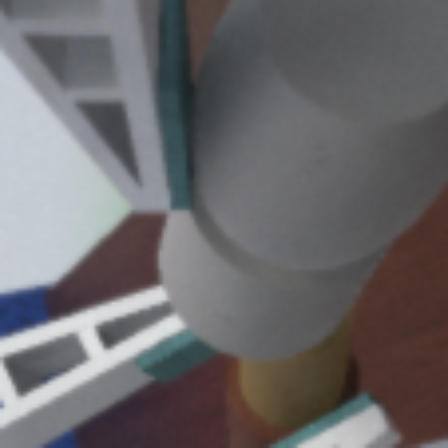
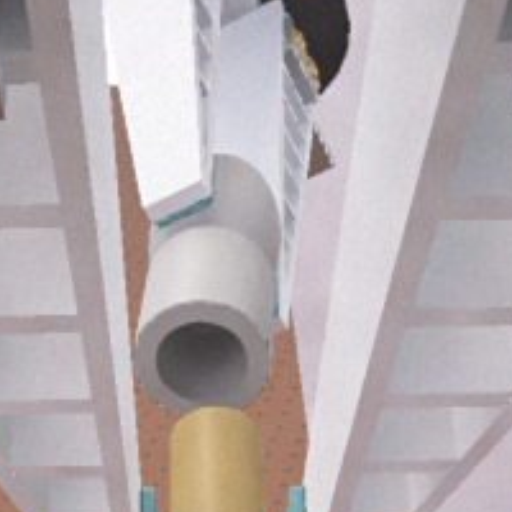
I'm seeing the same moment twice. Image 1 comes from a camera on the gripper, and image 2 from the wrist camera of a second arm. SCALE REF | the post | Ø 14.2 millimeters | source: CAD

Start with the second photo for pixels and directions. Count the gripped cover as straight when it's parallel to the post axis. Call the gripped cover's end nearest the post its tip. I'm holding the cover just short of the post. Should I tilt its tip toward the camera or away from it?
Away from the camera.

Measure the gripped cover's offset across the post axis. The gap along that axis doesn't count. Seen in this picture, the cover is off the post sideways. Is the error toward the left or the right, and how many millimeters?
Toward the left, 1.7 mm

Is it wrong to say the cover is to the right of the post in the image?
Yes

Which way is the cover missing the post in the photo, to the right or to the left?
It's missing it to the left.

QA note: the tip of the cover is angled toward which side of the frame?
Left

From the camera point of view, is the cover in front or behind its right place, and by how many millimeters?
In front, 4.0 mm

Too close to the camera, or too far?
Too close.

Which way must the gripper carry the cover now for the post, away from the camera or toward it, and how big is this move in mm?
Away from the camera, 4.0 mm.
